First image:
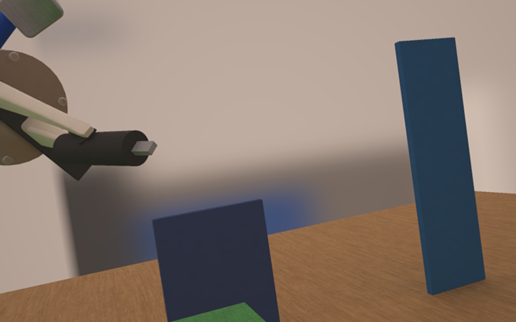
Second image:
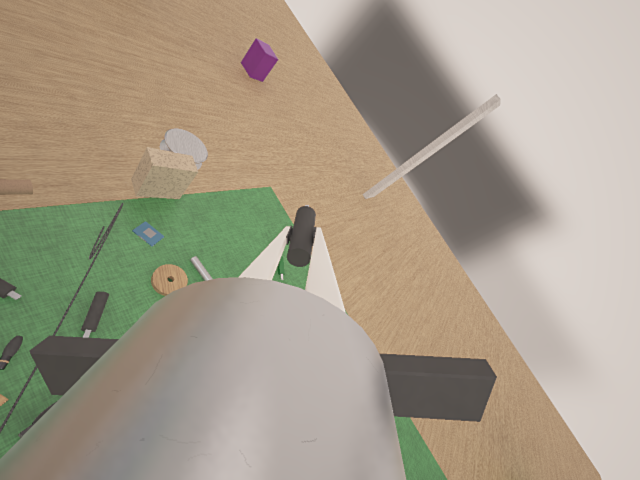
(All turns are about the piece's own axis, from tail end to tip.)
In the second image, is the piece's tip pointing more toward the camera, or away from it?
away
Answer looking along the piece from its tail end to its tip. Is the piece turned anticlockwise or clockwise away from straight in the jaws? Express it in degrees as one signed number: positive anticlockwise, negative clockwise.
0
